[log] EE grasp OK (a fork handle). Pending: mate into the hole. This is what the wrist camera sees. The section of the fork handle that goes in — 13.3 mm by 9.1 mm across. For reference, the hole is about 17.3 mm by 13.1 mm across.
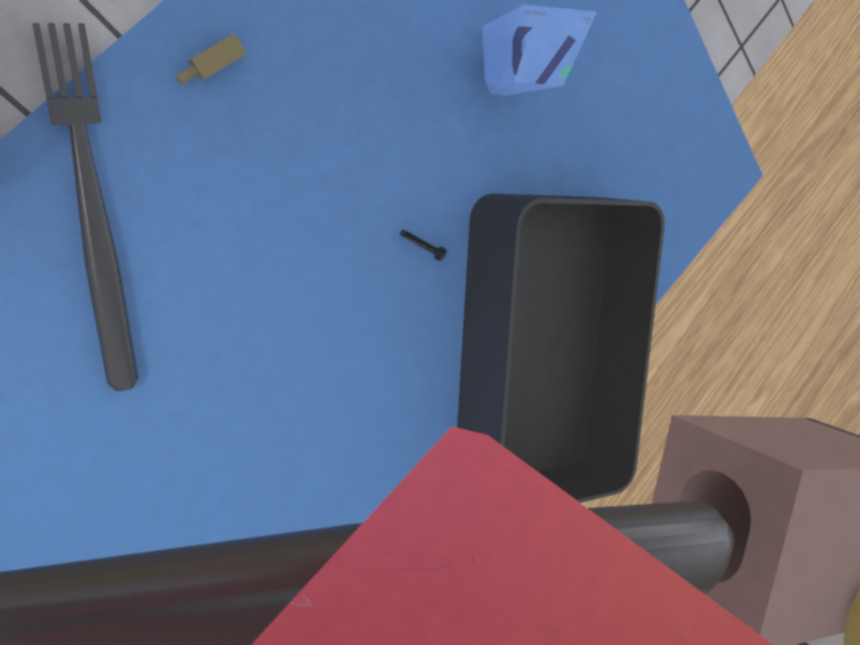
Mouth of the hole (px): (710, 525)
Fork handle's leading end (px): (715, 545)
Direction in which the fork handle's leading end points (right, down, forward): [0.86, 0.08, 0.50]
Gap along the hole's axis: 6.6 mm
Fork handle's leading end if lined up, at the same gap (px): (680, 528)
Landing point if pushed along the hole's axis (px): (745, 541)
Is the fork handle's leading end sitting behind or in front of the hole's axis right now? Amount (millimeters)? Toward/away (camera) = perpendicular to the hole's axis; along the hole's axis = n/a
5.6 mm in front
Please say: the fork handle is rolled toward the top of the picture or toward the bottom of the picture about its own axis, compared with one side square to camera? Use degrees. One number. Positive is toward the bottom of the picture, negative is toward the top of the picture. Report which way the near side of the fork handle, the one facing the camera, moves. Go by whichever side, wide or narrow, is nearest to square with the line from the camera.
35
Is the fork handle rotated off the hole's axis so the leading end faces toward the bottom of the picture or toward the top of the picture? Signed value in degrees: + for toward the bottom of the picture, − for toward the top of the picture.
0
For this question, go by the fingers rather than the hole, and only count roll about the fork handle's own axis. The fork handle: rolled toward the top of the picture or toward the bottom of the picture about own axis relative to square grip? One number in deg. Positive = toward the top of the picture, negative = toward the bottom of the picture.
6
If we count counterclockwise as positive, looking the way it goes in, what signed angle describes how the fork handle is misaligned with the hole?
-3°
